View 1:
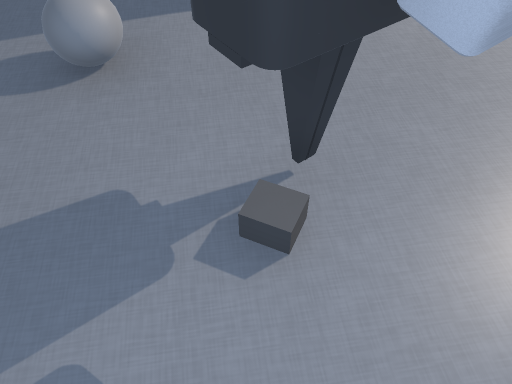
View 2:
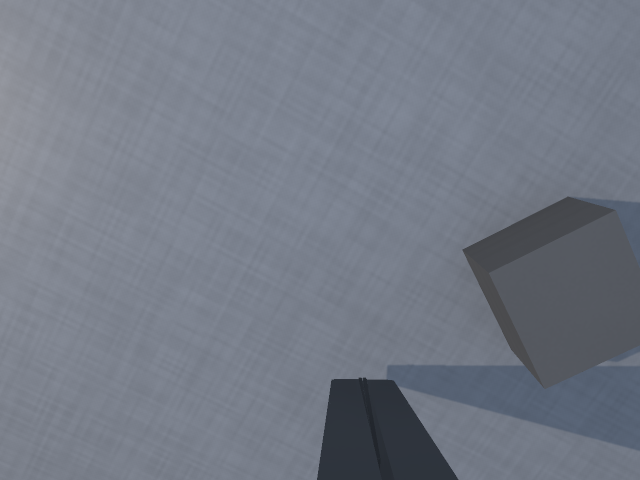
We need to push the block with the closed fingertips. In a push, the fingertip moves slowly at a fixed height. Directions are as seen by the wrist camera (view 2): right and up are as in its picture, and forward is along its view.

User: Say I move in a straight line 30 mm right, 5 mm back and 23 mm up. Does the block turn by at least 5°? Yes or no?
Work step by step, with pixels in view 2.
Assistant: The push goes from [361, 386] to [505, 285].
In view 2, it goes mostly right.
The center of mass is at [556, 288].
The push's line passes above the center of mass.
Pushing right, above the center of mass, turns it clockwise.
Answer: Yes
